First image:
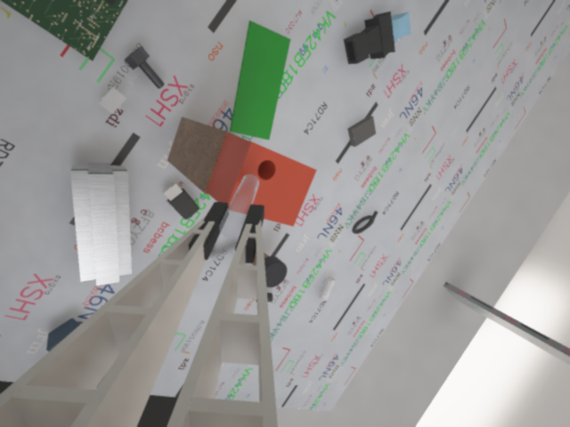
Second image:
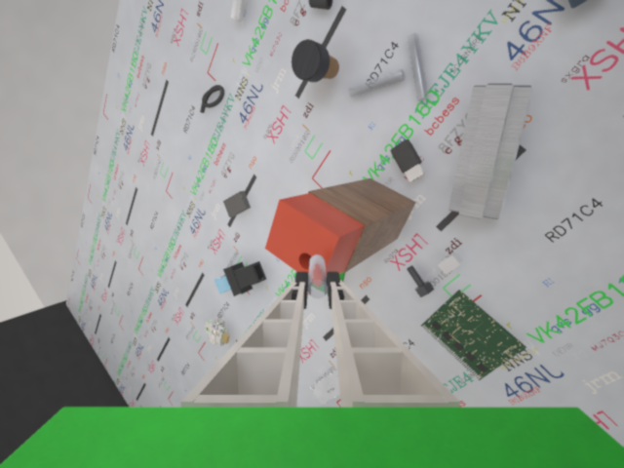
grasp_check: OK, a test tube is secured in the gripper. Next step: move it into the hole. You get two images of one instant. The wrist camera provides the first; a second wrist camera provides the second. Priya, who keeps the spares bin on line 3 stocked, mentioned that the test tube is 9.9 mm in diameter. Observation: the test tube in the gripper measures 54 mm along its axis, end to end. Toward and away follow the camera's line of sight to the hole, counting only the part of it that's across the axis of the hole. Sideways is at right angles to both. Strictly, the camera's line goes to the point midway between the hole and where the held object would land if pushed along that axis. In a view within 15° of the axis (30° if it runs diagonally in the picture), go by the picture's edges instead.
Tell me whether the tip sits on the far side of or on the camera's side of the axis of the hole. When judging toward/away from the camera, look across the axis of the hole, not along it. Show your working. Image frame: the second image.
The second image: tip at (317, 261), hole at (305, 261)
The first image: tip at (250, 181), hole at (266, 170)
Let g be the gap along the axis, d the offset away from the second image's camera, and s the offset downward in the second image
s ≈ 3.8 mm
In the second image it looks -6.4 mm out along the axis: 0.65 g + 0.76 d - 0.01 s = -6.4
In the first image it looks 9.8 mm across the axis (down is positive): -0.85 d - 0.52 s = 9.8
Solving: g = 6.4 mm, d = -13.9 mm
Answer: Camera's side
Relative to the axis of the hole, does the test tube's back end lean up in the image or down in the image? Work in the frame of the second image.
Down
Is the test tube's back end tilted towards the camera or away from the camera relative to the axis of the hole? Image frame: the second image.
Towards
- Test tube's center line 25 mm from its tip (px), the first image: (243, 199)
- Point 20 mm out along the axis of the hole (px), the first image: (284, 178)
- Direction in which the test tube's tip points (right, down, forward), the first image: [0.04, -0.46, 0.89]
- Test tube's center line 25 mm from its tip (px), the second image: (317, 272)
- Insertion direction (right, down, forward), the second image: [0.56, -0.23, 0.80]
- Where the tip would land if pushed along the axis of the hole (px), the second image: (322, 259)
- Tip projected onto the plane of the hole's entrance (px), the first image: (245, 179)
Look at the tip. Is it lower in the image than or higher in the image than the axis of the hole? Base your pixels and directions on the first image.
Lower
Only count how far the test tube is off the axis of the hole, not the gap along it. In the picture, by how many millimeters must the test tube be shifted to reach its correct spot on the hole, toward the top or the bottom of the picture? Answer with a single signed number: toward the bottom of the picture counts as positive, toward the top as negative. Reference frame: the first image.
-10.4 mm
